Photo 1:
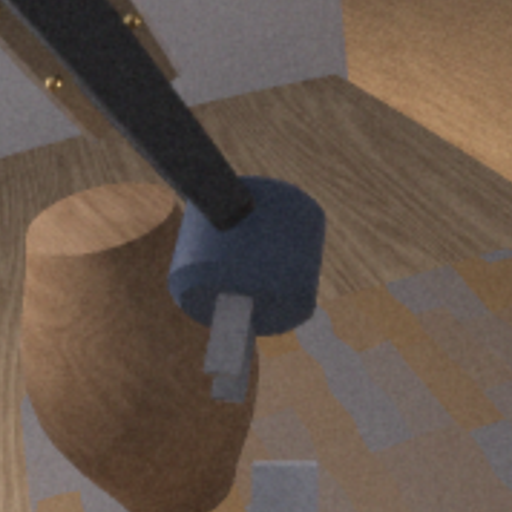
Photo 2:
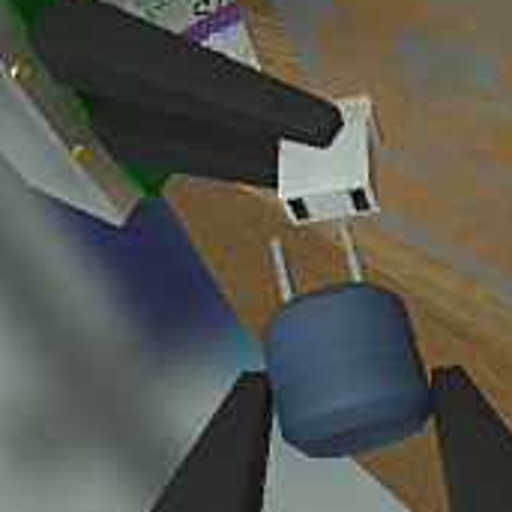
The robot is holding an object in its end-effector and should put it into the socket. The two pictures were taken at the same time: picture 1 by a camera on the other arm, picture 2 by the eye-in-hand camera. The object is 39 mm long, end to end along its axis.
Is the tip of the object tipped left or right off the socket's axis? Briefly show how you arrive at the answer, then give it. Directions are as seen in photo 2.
Tip at (310, 234)
30 mm back along its center line: (350, 387)
If it were straight, that would be at (310, 386)
The difference has a component of 40.2 px right
At about 6.01 px/mm, that's 40.2 / 6.01 = 6.7 mm
Its rear end leans asin(6.7 / 30) = 13° that way, so its tip points left
Answer: Left

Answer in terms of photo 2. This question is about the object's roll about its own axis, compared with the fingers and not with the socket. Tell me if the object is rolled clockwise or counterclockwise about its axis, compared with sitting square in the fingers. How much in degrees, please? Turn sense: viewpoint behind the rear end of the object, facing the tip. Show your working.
Across its tip, its midline runs from (274, 245) to (347, 222)
Square in the fingers, that would run from (273, 242) to (348, 225)
So it's rolled about 10° counterclockwise
Answer: 10° counterclockwise

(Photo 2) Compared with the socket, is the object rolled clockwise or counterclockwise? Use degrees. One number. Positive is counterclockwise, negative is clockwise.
-1

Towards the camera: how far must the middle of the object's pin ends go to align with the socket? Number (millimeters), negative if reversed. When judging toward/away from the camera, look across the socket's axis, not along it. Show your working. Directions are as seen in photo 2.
Photo 2: tip at (310, 234), socket at (329, 205)
Photo 1: tip at (224, 389), socket at (284, 465)
Let g be the gap along the axis, d the offset away from photo 2's camera, and s the offset to the right in photo 2
s ≈ -3.6 mm
In photo 2 it looks 5.3 mm out along the axis: 0.82 g + 0.57 d + 0.01 s = 5.3
In photo 1 it looks -10.6 mm across the axis (right is positive): 0.97 d + 0.25 s = -10.6
Solving: g = 13.5 mm, d = -10.0 mm
Answer: -10.0

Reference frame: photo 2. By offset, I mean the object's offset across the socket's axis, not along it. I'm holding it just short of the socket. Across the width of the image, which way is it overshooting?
To the left.

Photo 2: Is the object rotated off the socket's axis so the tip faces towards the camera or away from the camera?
Towards
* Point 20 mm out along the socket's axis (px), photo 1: (284, 353)
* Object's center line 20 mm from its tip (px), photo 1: (242, 290)
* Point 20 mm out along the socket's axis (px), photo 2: (330, 291)
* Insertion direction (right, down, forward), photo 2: [-0.03, -0.80, 0.60]
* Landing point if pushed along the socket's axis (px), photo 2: (311, 175)
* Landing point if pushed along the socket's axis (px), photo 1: (223, 464)

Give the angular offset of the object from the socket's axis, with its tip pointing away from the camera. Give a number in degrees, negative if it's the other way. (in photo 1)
-11

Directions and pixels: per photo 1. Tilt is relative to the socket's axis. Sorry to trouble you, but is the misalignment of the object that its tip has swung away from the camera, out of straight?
No
